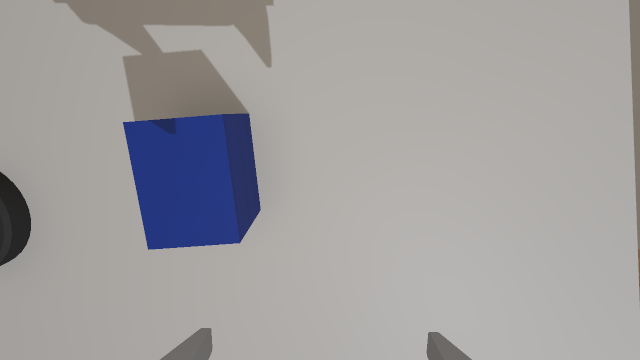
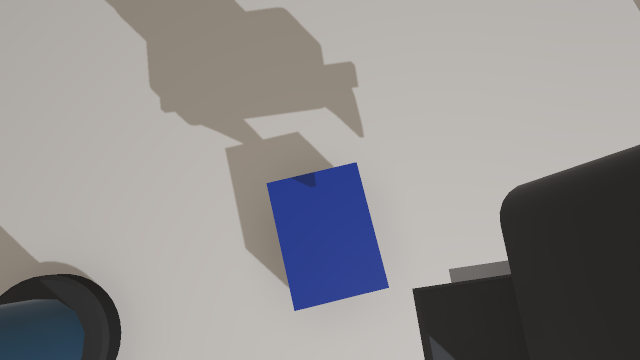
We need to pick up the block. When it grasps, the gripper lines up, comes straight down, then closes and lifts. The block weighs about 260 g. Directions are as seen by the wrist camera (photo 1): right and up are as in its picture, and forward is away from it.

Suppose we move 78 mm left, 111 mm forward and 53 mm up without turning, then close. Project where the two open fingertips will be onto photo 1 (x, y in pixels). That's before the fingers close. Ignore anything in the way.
(147, 174) and (251, 176)

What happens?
It's held firmly, and lifts cleanly.

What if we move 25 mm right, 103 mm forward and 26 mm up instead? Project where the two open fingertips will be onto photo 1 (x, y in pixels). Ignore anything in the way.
(304, 218) and (413, 220)

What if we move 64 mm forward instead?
(252, 278) and (386, 280)

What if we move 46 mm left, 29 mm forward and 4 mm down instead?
(122, 313) and (290, 316)

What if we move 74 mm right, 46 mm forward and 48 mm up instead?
(408, 184) and (558, 186)

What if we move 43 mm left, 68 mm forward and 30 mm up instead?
(172, 217) and (302, 219)

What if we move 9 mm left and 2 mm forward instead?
(186, 336) and (399, 339)

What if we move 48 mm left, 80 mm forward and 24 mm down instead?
(172, 313) and (293, 315)
